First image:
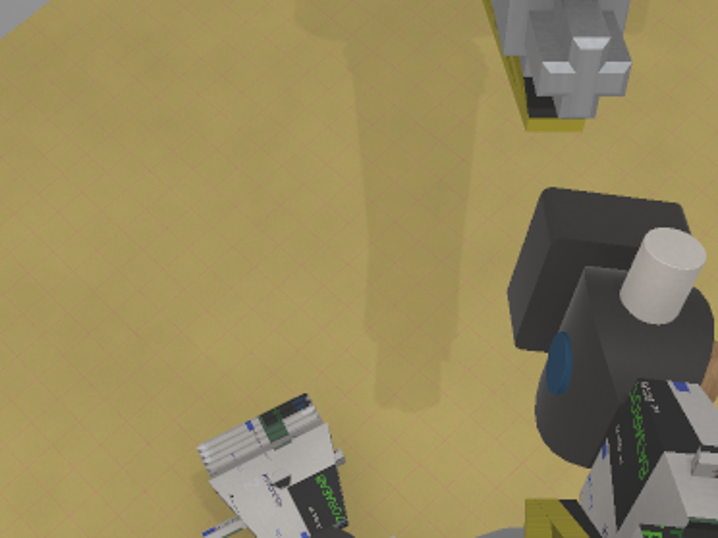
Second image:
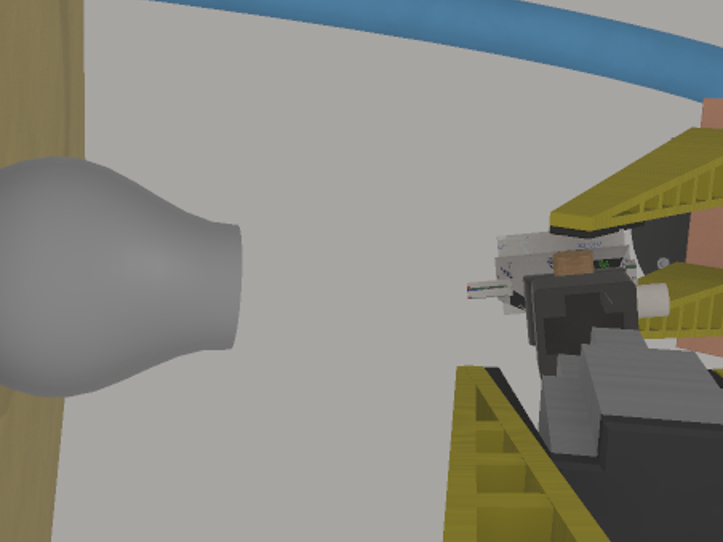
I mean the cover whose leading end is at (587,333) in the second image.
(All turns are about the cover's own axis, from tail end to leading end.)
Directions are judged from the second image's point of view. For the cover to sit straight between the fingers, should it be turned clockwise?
Yes
